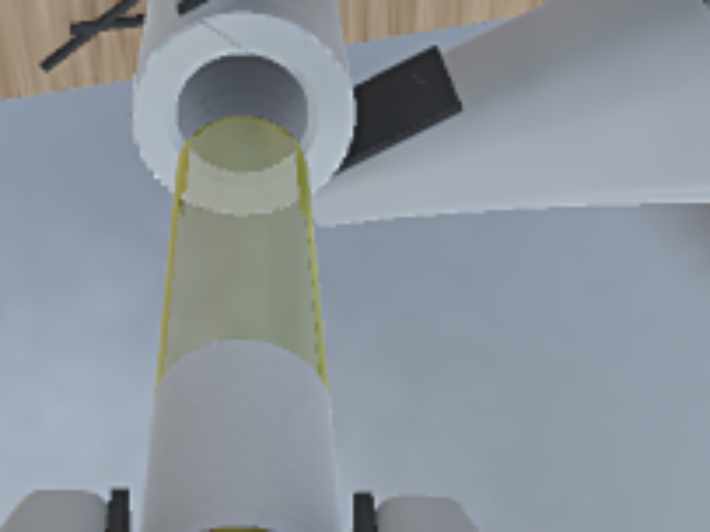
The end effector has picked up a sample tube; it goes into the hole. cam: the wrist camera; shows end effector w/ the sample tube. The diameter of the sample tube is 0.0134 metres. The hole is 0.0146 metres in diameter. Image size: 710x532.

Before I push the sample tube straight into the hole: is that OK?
Yes. It's lined up and straight, so slide it straight in.
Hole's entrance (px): [242, 118]
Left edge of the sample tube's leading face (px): [182, 170]
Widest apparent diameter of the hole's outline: 133 px
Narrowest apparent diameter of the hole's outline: 119 px
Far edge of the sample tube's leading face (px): [242, 222]
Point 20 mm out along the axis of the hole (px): [242, 211]
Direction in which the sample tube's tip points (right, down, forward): [0.04, -0.38, 0.92]
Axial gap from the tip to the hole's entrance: 12 mm
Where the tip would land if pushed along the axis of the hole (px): [242, 118]
